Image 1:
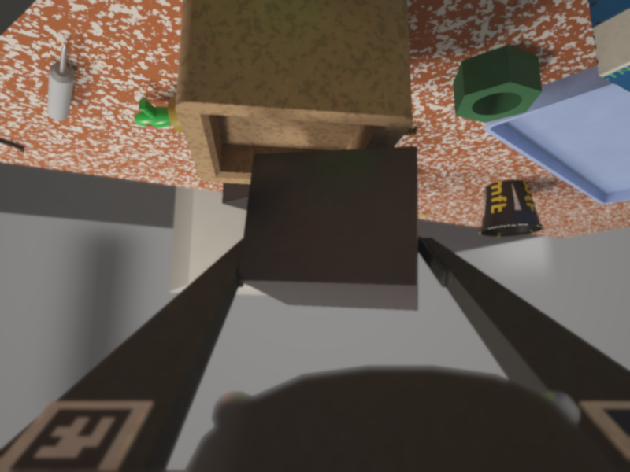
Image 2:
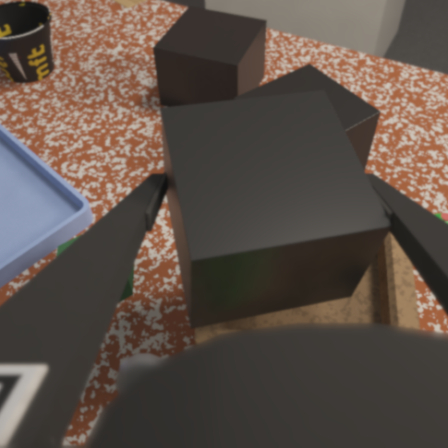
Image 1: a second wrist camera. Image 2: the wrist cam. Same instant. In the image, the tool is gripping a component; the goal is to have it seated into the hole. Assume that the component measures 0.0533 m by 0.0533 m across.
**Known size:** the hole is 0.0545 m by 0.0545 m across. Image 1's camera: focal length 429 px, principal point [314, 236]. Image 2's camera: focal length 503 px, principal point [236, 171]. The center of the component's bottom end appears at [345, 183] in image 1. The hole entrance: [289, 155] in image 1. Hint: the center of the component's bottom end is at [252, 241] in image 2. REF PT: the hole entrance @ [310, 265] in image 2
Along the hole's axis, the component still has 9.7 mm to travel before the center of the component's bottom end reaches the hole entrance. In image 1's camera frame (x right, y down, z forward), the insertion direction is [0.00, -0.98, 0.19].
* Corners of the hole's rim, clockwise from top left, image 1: [207, 117], [381, 128], [345, 182], [220, 176]
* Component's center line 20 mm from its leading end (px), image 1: [342, 234]
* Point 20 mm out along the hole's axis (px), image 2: [317, 231]
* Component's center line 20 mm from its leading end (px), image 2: [258, 208]
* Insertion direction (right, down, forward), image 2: [0.00, 0.70, 0.72]
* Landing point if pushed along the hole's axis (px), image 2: [252, 257]
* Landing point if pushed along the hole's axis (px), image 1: [344, 159]

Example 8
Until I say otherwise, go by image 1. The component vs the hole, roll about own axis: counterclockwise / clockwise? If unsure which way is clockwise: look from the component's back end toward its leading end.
Counterclockwise

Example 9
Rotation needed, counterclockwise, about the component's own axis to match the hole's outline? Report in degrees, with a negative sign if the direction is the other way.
-22

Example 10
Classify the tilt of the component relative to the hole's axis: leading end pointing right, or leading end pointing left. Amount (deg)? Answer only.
4 deg right

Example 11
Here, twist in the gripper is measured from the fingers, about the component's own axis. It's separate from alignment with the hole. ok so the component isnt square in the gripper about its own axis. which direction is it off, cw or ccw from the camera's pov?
ccw

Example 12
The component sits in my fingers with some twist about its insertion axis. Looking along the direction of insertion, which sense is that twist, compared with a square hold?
Counterclockwise

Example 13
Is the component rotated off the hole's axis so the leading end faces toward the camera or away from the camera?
Away

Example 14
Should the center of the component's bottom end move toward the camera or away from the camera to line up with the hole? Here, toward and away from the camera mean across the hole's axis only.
Toward

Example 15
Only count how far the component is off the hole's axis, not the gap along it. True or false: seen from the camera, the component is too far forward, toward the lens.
False

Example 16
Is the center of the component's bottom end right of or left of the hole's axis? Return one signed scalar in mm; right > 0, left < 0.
+21

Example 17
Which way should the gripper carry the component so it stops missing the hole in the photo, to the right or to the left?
It should carry it to the left.

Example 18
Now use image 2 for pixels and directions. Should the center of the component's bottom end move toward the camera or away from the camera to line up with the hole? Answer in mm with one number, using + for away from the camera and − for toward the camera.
0
